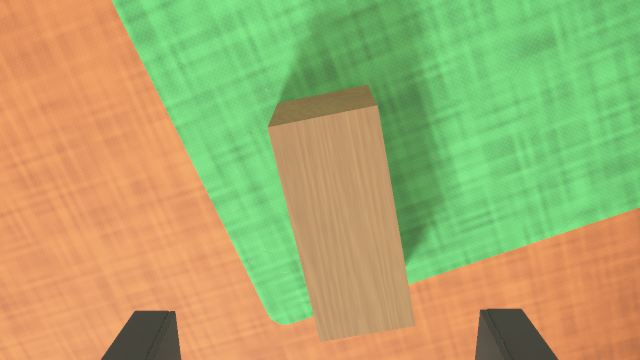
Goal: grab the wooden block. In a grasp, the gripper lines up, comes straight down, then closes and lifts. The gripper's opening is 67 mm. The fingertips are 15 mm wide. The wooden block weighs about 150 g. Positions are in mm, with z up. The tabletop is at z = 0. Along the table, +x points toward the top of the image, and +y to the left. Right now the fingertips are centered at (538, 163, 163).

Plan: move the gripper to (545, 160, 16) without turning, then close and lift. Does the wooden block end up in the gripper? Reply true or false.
true

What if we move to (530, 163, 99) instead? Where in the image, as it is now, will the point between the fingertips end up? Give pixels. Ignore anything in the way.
(326, 242)

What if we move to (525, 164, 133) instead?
(323, 313)

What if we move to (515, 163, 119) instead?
(326, 314)

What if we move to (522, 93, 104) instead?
(532, 272)

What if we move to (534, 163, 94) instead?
(326, 227)
